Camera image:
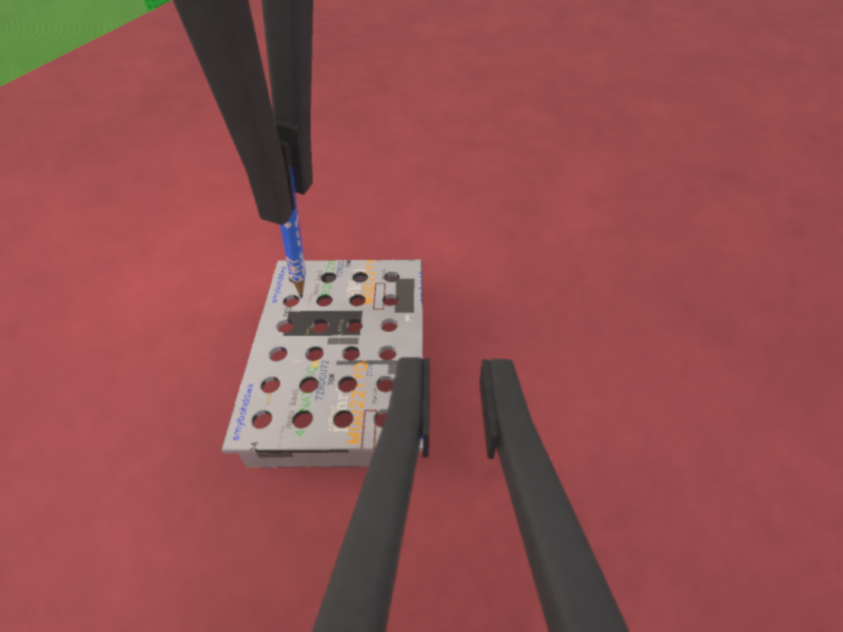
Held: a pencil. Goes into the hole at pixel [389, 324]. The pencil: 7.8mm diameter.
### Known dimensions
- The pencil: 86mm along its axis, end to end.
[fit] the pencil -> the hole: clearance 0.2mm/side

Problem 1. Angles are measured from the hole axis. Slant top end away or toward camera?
away
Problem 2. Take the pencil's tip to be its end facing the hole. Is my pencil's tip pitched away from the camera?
Yes.
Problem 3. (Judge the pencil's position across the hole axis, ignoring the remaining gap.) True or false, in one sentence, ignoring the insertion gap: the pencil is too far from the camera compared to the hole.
True, it is too far from the camera.
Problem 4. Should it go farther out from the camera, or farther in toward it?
Farther in toward the camera, 23.4 mm.
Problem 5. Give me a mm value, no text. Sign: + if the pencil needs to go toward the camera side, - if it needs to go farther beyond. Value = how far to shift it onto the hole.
23.4
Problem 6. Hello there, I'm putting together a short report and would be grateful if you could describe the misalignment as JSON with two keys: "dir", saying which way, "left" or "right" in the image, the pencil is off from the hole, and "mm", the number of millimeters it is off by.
{"dir": "left", "mm": 38.4}
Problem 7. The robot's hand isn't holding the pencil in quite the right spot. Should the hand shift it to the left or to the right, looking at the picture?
It should shift it to the right.
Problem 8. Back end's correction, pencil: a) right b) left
b
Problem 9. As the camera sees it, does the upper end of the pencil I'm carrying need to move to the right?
No
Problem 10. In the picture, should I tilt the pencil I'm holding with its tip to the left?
No
